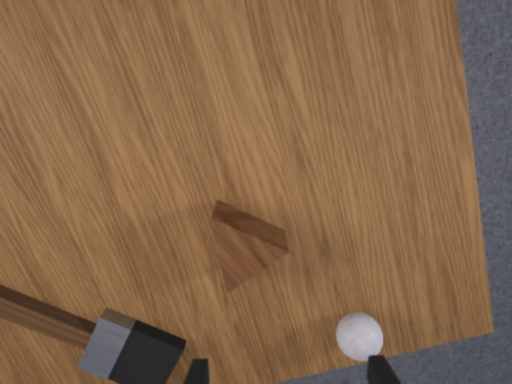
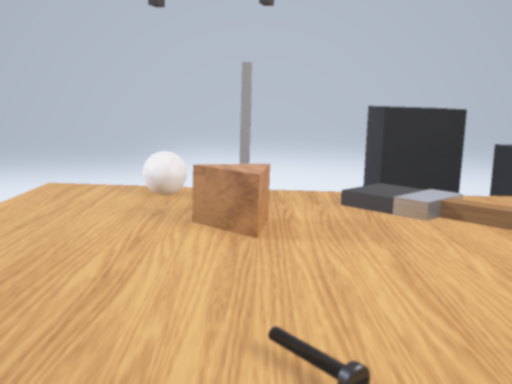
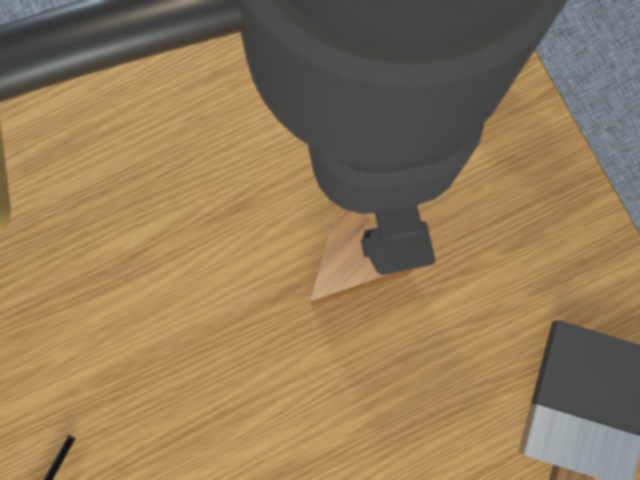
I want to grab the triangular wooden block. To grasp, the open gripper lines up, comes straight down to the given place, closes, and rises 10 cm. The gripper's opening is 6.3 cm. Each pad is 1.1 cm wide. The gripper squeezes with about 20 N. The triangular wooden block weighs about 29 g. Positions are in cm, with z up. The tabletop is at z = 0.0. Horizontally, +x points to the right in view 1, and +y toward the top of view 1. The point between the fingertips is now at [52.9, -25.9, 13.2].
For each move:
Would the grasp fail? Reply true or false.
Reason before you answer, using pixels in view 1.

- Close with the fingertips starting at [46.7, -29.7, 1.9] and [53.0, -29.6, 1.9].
Open fingertips: [189, 291] and [275, 289]
Their height above the table: 1.9 cm
Way in: clear.
Between the pads: nothing. They close 0.3 cm to the side of it.
Answer: true
